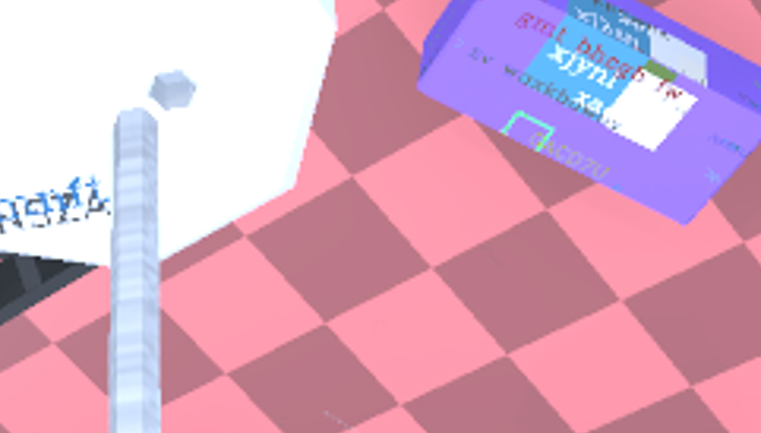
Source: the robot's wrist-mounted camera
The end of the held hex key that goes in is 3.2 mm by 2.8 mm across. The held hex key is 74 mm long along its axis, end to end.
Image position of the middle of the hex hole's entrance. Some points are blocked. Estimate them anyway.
x=172, y=93

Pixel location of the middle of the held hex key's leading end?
x=135, y=122

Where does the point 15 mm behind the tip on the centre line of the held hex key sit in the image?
x=134, y=263

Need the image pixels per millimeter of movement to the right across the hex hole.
13.8

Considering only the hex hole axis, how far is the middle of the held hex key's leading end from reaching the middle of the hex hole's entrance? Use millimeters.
4.8 mm

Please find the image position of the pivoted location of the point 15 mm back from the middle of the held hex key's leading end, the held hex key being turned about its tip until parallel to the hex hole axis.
x=131, y=251

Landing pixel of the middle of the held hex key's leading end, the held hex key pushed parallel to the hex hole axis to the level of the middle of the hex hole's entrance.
x=136, y=85

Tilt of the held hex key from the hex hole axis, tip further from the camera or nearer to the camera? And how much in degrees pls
4° nearer

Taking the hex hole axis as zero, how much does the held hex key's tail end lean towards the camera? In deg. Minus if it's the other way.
-4

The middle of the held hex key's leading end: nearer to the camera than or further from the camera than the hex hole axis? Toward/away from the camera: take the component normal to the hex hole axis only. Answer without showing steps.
nearer

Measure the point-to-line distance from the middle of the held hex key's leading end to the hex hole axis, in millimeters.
2.7
